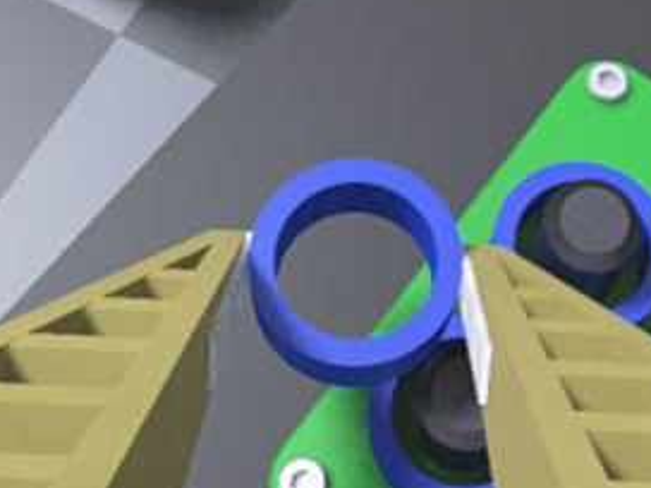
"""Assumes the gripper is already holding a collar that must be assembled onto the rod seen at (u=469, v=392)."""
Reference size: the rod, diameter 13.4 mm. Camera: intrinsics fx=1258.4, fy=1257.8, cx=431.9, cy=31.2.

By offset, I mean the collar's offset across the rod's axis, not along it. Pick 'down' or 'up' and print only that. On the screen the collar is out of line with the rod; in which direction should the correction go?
down
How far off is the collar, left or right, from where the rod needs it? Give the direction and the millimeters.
15 mm left
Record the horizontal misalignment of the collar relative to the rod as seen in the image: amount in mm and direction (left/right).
15 mm left
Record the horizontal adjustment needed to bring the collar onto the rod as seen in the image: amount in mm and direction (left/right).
15 mm right
